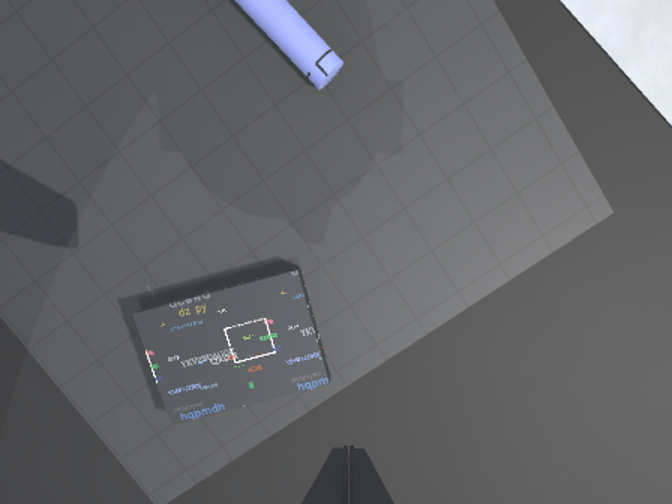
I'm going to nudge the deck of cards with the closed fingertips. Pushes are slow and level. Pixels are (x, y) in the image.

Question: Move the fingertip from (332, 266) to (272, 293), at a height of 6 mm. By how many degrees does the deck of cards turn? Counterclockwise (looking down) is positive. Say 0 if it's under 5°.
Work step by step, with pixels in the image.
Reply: In the image, it goes mostly left.
The center of mass is at (235, 346).
The push's line passes above the center of mass.
Pushing left, above the center of mass, turns it counterclockwise.
Answer: 7
